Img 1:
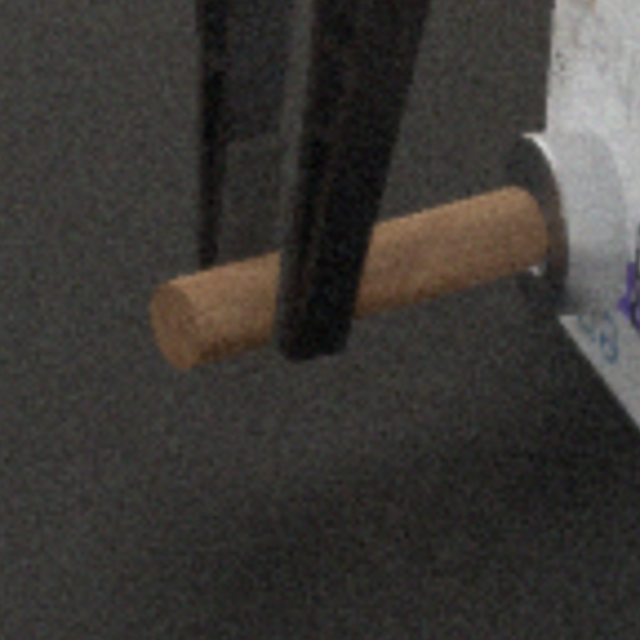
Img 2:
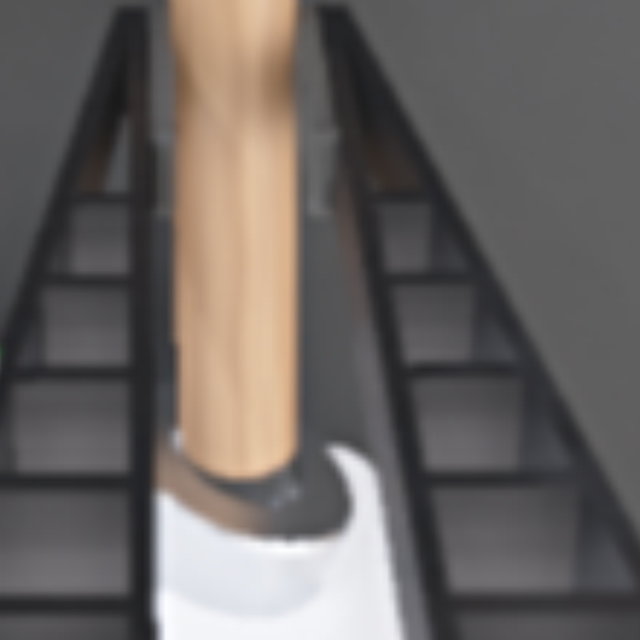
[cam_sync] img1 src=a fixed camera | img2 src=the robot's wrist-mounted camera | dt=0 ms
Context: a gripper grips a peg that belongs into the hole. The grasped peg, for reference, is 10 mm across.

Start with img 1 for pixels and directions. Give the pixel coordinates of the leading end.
(521,228)
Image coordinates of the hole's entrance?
(533,225)
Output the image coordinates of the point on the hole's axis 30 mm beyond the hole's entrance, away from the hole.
(297,242)
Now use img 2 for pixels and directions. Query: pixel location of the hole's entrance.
(239,459)
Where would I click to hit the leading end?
(237,440)
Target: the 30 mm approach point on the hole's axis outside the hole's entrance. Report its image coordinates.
(364,179)
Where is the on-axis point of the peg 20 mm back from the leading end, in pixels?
(235,245)
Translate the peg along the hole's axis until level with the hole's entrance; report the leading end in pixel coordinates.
(230,457)
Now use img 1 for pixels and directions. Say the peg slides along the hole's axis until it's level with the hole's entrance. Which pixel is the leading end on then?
(536,227)
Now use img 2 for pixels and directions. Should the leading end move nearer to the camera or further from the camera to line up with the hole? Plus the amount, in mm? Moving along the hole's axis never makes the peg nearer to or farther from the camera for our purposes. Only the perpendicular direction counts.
0.4 mm further
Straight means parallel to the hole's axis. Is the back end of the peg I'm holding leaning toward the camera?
Yes.
